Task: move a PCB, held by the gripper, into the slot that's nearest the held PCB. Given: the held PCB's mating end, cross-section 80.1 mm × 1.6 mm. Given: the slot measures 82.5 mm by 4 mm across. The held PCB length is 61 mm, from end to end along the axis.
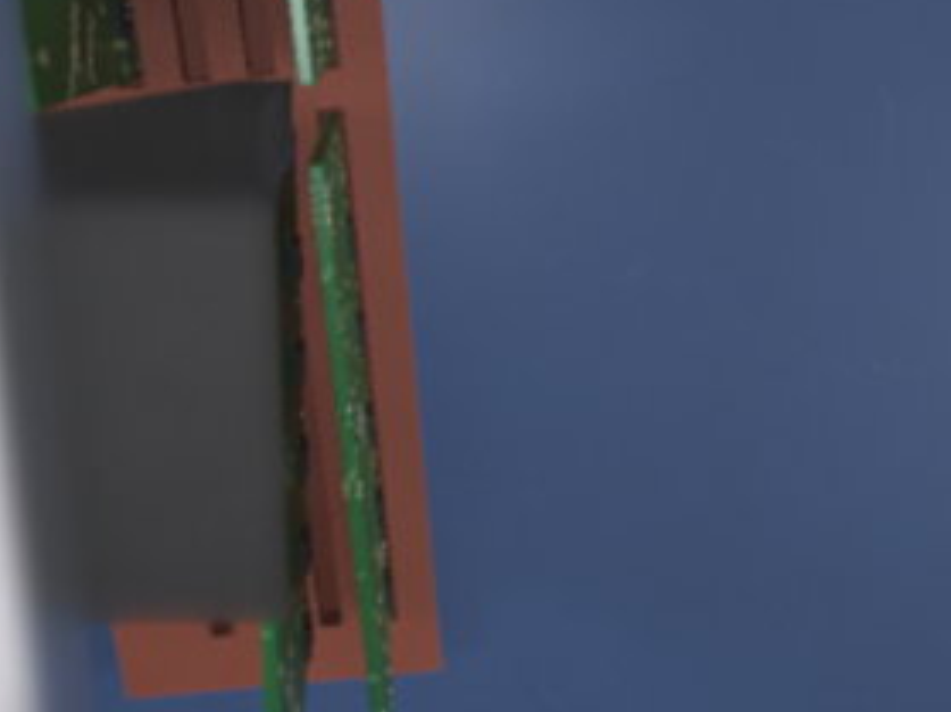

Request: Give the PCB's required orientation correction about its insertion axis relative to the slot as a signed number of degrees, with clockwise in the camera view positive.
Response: -5.3°

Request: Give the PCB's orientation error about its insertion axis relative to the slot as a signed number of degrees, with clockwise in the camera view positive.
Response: 5.3°

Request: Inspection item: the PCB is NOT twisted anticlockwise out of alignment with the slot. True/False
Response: True
